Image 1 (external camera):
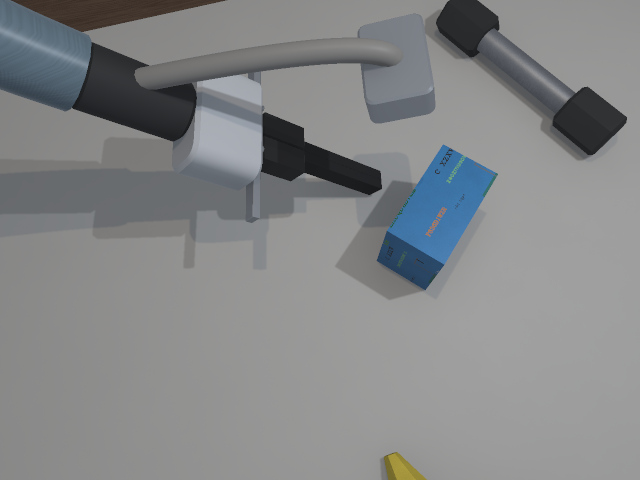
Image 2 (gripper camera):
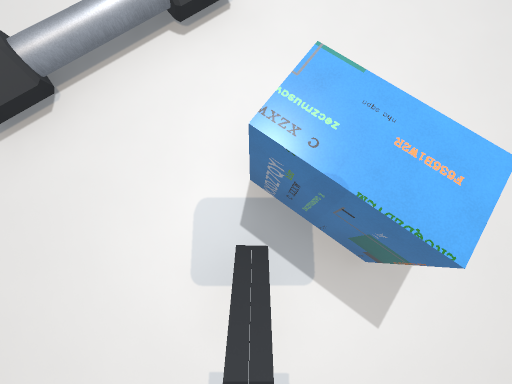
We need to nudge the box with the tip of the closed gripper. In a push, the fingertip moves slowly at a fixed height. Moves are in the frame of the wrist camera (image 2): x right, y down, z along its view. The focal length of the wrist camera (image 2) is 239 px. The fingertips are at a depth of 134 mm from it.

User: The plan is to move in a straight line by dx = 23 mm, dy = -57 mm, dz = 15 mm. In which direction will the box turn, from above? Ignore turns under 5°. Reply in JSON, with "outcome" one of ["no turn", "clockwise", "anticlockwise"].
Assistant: {"outcome": "clockwise"}
